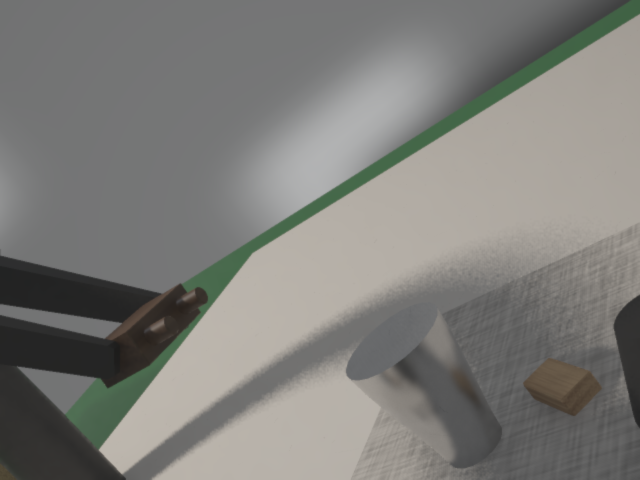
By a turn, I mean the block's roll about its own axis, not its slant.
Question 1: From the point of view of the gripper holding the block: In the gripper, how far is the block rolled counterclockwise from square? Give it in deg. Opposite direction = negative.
-8

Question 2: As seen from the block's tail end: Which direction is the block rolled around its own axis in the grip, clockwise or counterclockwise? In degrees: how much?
clockwise, 8°

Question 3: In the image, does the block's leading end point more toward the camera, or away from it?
toward

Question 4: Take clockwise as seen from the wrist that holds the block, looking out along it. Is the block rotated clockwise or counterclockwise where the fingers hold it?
clockwise
